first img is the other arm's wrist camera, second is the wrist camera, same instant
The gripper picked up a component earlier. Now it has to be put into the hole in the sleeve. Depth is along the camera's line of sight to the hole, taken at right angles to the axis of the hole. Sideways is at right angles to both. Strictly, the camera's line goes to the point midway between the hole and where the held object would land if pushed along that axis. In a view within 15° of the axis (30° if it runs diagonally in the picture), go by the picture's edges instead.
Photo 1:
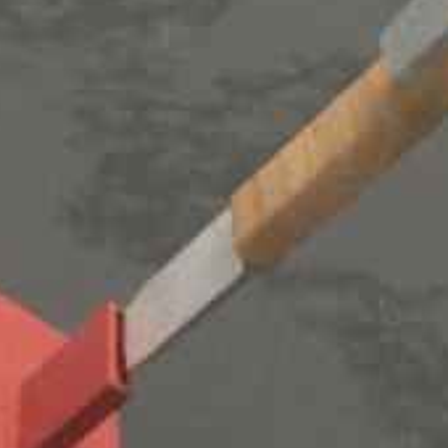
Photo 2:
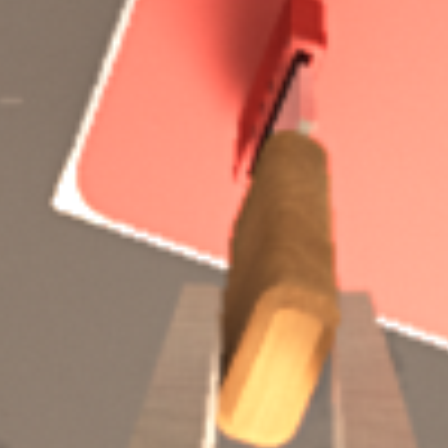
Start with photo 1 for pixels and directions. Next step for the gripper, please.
It's lined up and straight, so push it straight in.

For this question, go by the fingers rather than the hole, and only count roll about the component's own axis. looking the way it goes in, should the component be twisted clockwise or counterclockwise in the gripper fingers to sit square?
counterclockwise

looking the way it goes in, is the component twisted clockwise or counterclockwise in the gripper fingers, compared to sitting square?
clockwise
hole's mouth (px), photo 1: (121, 347)
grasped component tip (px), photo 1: (127, 341)
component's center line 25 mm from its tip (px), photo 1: (207, 270)
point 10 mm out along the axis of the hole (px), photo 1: (152, 319)
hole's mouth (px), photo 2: (279, 116)
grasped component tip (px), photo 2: (280, 119)
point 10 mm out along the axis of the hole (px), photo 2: (279, 135)
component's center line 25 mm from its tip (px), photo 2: (279, 169)
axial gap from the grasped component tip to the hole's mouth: 2.1 mm
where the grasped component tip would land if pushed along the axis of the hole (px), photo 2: (280, 115)
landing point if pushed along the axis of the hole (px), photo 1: (121, 347)
